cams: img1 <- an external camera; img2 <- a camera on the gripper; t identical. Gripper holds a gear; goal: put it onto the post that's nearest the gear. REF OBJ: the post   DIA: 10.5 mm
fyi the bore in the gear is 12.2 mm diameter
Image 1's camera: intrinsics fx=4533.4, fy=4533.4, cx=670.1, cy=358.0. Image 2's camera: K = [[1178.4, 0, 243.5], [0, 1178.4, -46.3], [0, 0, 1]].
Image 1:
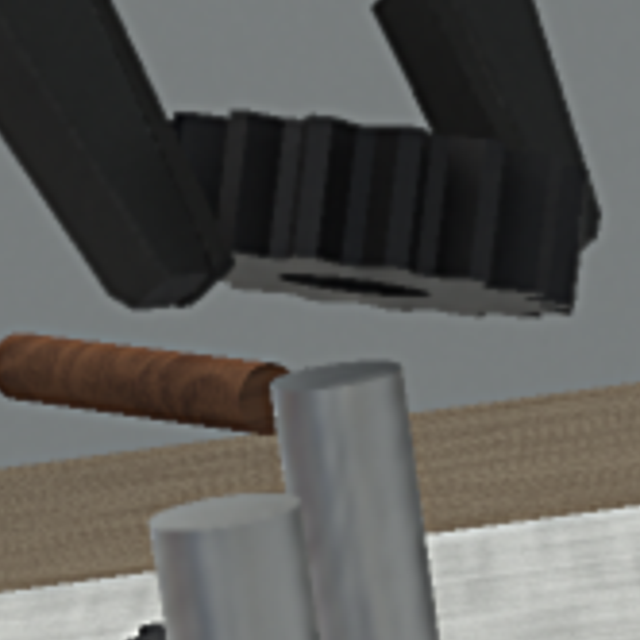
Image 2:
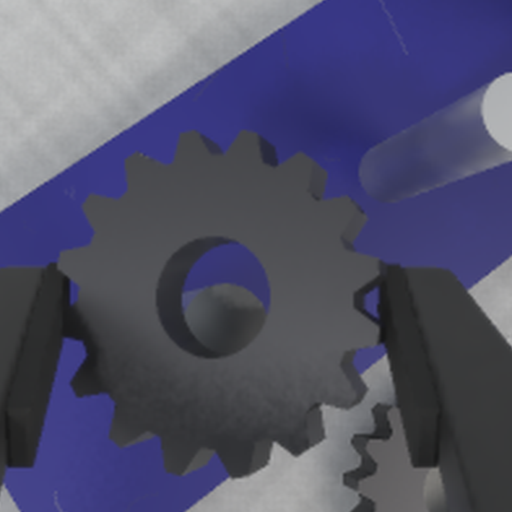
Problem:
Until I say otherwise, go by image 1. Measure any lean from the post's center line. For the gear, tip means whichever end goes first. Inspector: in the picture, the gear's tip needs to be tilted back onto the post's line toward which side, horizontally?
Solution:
Right
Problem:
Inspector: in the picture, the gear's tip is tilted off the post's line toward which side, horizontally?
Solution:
Left
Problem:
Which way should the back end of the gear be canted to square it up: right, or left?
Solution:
It should be canted left.
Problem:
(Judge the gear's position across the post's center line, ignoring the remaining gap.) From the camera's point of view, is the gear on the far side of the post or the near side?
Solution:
The near side
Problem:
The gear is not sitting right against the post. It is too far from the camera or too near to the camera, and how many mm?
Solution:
Too near to the camera, by 2 mm.
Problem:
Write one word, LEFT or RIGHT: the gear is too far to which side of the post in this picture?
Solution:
RIGHT
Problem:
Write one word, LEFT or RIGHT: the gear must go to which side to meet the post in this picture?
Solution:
LEFT
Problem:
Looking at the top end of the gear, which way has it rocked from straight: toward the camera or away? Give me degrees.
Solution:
Away from the camera, 14.9°
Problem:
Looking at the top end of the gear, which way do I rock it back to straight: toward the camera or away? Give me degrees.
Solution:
Toward the camera, 14.9°
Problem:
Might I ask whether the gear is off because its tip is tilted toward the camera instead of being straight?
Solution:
Yes
